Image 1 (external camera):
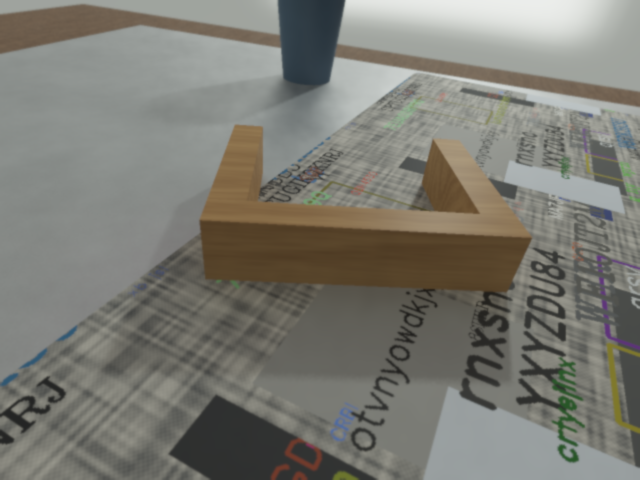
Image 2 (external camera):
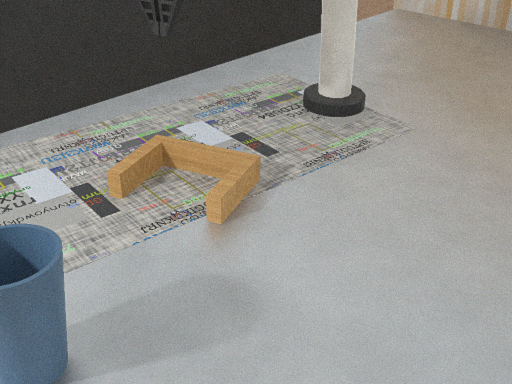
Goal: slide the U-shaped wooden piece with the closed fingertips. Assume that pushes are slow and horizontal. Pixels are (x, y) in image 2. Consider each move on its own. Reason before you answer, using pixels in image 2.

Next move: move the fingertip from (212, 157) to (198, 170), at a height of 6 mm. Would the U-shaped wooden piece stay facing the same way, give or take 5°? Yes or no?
Center of mass: (192, 170)
Looking along the push, its line passes 2 mm right of the center of mass.
That leaves almost no lever to turn it.
Answer: Yes

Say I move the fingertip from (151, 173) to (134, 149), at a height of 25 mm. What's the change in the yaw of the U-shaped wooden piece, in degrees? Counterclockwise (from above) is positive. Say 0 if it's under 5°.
Center of mass: (192, 170)
Looking along the push, its line passes 49 mm left of the center of mass.
Pushing on the left turns it clockwise.
Answer: -21

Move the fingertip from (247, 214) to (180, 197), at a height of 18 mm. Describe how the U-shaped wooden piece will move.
Center of mass: (192, 170)
Looking along the push, its line passes 62 mm left of the center of mass.
Pushing on the left turns it clockwise.
Answer: It slides, and turns clockwise by about 25° (seen from above).

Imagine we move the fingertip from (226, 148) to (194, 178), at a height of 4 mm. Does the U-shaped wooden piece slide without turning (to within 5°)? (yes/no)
Center of mass: (192, 170)
Looking along the push, its line passes 1 mm left of the center of mass.
That leaves almost no lever to turn it.
Answer: yes

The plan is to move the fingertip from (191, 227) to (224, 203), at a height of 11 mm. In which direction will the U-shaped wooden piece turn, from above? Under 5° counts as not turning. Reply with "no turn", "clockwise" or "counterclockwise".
Center of mass: (192, 170)
Looking along the push, its line passes 67 mm right of the center of mass.
Pushing on the right turns it counterclockwise.
Answer: counterclockwise
